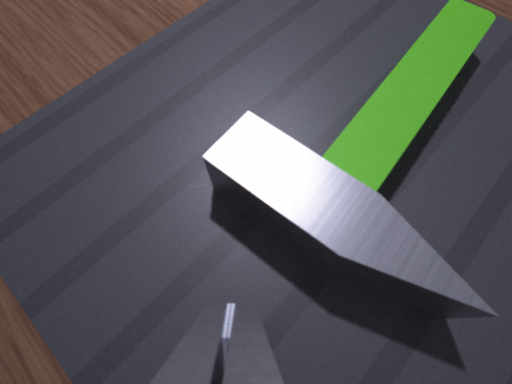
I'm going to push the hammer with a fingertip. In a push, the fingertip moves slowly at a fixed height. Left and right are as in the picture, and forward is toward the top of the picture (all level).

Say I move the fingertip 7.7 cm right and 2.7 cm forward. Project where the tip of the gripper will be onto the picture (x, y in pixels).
(429, 245)

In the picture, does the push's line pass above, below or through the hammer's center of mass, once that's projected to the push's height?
Below it

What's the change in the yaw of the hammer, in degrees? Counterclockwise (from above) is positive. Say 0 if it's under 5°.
22

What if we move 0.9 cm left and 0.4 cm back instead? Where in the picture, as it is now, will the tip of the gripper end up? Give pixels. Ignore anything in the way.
(207, 332)

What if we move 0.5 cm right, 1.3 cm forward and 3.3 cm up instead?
(241, 268)

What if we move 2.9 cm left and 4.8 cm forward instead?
(167, 198)
